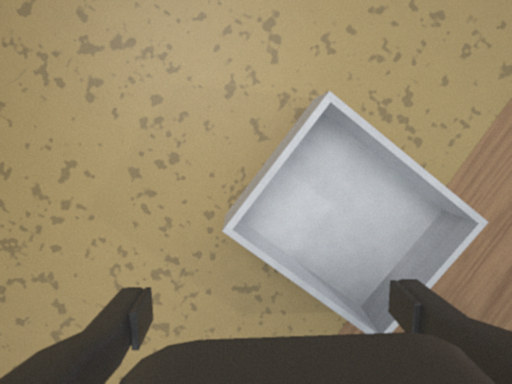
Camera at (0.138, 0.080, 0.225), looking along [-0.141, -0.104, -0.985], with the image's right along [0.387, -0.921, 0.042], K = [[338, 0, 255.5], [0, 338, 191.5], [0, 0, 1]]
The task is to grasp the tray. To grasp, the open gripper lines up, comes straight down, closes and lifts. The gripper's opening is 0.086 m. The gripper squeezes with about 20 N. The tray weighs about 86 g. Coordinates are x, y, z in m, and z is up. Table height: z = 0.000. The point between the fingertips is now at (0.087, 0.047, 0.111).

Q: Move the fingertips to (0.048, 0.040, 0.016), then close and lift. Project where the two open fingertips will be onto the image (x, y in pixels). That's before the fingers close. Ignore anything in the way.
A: (180, 286) and (310, 282)

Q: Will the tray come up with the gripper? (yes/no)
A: no

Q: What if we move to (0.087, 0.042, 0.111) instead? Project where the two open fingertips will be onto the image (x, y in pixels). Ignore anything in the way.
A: (165, 307) and (399, 300)
